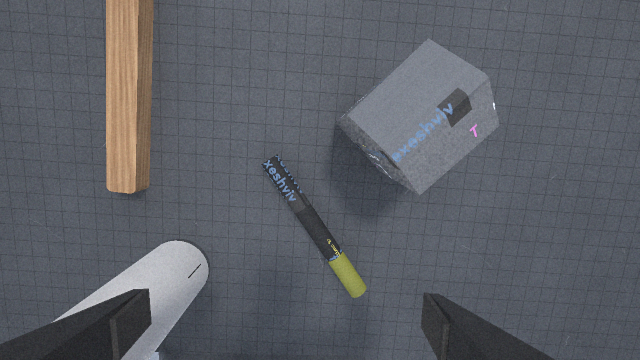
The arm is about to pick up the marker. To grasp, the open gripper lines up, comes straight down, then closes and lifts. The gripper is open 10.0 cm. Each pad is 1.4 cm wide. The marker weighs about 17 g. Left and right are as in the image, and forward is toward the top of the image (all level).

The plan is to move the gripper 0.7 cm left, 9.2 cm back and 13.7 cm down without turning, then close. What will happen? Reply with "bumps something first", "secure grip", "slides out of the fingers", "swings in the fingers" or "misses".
misses
